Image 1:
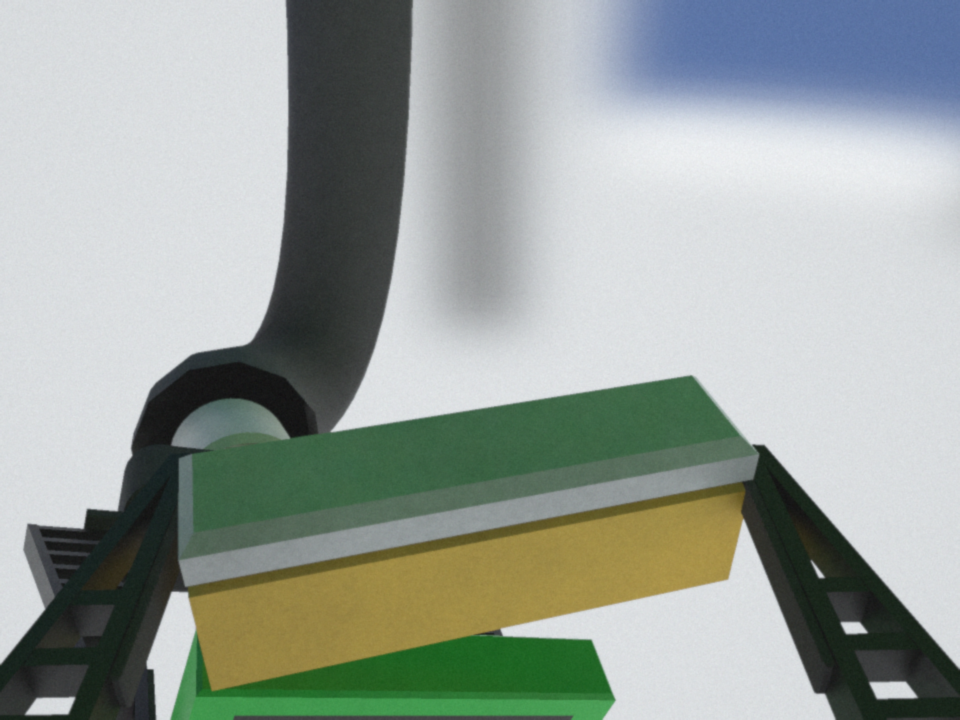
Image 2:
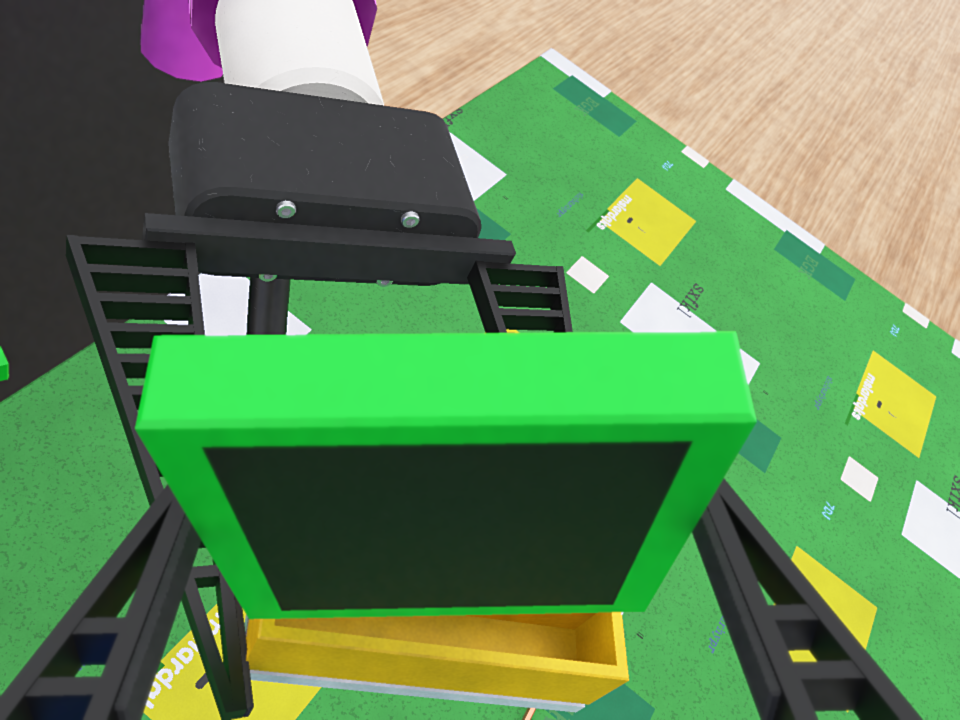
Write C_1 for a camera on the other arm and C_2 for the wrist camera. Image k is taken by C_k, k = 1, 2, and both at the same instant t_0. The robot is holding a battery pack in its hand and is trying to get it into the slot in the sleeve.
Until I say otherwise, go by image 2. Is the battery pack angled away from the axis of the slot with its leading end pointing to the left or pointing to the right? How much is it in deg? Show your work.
Leading end at (448, 582)
50 mm back along its center line: (448, 450)
If it were straight, that would be at (572, 443)
The difference has a component of 117.7 px to the left
At about 7.17 px/mm, that's 117.7 / 7.17 = 16.4 mm
Its back end leans asin(16.4 / 50) = 19° that way, so its leading end points to the right
Final answer: Right, 19°

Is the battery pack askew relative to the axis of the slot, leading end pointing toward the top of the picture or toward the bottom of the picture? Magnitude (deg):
Up, 3°

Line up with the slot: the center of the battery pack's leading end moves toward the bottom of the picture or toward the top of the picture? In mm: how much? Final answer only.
Up, 1.6 mm

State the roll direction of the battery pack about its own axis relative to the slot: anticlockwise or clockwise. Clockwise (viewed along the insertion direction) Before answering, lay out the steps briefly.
Across its leading end, its midline runs from (258, 585) to (635, 579)
Matched to the slot, that would run from (258, 580) to (635, 584)
So it's rolled about 2° anticlockwise
Final answer: Anticlockwise
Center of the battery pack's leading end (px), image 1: (420, 661)
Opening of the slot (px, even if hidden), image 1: (470, 584)
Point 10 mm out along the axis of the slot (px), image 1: (469, 629)
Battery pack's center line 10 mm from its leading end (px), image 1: (401, 699)
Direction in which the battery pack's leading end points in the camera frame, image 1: [0.34, -0.79, -0.51]
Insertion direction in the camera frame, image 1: [0.01, -0.82, -0.57]
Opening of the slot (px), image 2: (455, 613)
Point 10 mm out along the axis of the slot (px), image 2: (474, 594)
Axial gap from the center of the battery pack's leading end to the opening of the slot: 17.1 mm
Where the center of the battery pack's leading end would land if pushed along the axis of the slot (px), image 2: (418, 615)
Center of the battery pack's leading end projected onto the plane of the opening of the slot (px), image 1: (416, 586)

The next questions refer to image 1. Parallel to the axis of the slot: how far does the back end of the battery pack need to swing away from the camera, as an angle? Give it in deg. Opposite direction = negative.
1
